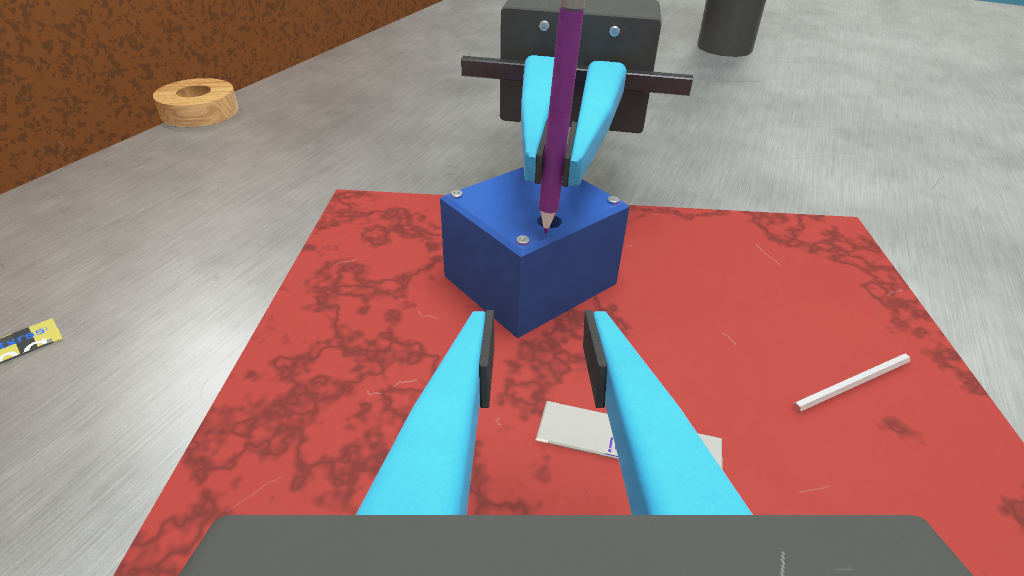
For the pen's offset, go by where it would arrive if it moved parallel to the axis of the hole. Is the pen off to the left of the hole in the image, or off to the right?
It's off to the left.
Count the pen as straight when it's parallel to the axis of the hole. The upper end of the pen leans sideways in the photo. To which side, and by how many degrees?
Right, 2°
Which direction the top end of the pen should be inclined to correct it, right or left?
It should be inclined to the left.
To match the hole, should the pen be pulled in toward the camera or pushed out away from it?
Pushed out
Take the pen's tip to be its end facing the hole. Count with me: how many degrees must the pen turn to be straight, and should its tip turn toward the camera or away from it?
3 degrees, away from the camera.
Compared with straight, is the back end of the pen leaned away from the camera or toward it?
Away from the camera
